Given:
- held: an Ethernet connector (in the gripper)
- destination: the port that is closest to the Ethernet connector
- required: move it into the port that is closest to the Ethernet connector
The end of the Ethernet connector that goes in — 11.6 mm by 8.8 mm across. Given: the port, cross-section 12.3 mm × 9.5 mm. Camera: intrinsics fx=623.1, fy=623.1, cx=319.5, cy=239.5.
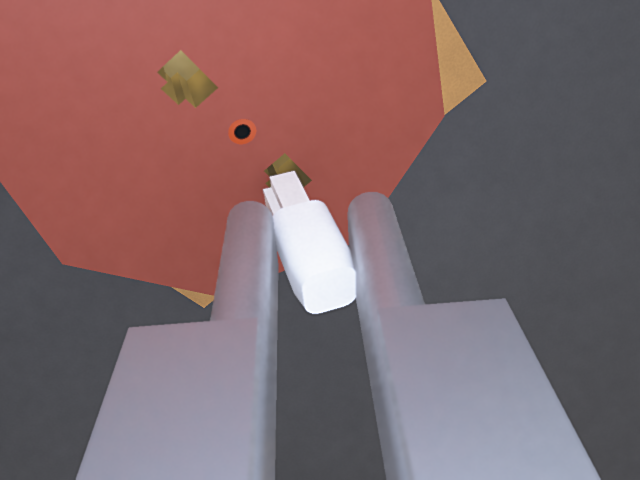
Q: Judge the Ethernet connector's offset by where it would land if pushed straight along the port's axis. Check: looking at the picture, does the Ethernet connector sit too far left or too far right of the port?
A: Too far left

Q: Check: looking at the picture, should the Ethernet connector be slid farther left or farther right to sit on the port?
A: Farther right

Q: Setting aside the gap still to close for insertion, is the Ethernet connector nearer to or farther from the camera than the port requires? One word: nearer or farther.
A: farther

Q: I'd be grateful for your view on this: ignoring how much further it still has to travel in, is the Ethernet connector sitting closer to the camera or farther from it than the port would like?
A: farther

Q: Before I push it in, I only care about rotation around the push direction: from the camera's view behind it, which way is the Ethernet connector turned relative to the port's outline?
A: Clockwise
